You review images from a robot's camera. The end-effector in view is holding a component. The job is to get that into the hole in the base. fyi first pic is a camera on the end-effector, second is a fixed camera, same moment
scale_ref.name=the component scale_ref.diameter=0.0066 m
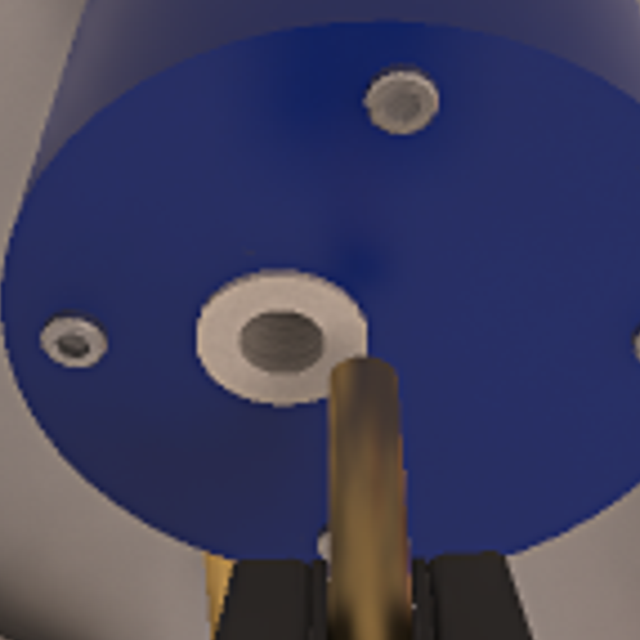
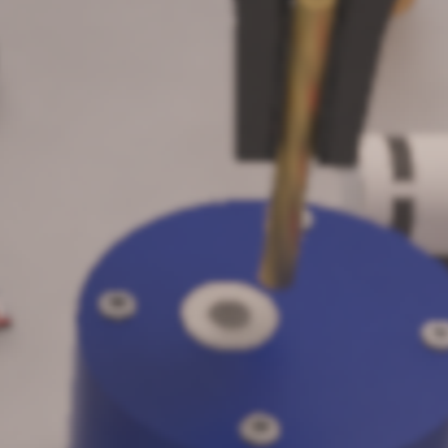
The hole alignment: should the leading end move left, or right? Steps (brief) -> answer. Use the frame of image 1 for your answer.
Leading end at x=363, y=377, hole at x=281, y=343
Gap along the axis ≈ 7.5 mm
Pushed straight in, it lands at x=361, y=329
Its miss has a component of 79.8 px right
Scale that way ≈ 10.0 px/mm
Offset = 79.8 / 10.0 = 8.0 mm
Answer: left
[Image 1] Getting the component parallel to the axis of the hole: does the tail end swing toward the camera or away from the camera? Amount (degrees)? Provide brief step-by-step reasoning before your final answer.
Leading end at x=363, y=377
30 mm back along its center line: x=371, y=610
If it were straight, that would be at x=371, y=610
The difference has a component of 0.0 px away from the camera
At about 7.48 px/mm, that's 0.0 / 7.48 = 0.0 mm
Its tail end leans asin(0.0 / 30) = 0° that way
Answer: 0°
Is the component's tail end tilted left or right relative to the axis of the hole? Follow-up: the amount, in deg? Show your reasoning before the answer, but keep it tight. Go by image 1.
Leading end at x=363, y=377
30 mm back along its center line: x=371, y=610
If it were straight, that would be at x=371, y=610
The difference has a component of 0.0 px right
At about 12.54 px/mm, that's 0.0 / 12.54 = 0.0 mm
Its tail end leans asin(0.0 / 30) = 0° that way
Answer: 0°
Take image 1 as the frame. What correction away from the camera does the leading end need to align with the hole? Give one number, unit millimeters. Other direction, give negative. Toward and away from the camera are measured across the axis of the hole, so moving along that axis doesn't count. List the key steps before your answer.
Image 1: leading end at x=363, y=377, hole at x=281, y=343
Image 2: leading end at x=276, y=281, hole at x=229, y=314
Let g be the gap along the axis, d the offset away from image 1's camera, and s the offset to the right in image 1
s ≈ 8.0 mm
In image 1 it looks 3.1 mm out along the axis: 0.64 g + 0.76 d - 0.03 s = 3.1
In image 2 it looks 7.0 mm out along the axis: 0.75 g - 0.66 d + 0.02 s = 7.0
Solving: g = 7.5 mm, d = -1.9 mm
Answer: 1.9
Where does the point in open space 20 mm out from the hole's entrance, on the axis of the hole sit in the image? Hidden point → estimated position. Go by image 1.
x=276, y=480
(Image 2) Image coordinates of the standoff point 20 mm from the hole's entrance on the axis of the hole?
x=239, y=232
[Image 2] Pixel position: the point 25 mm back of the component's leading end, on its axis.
x=291, y=176
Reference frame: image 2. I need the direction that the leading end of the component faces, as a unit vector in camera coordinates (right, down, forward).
[-0.03, 0.69, 0.72]
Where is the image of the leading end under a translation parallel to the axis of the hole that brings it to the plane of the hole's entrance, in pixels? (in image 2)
x=272, y=311
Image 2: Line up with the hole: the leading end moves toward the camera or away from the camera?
toward
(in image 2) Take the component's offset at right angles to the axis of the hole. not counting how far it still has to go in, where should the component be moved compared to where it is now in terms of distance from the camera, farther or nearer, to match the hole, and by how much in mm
nearer, 2.2 mm
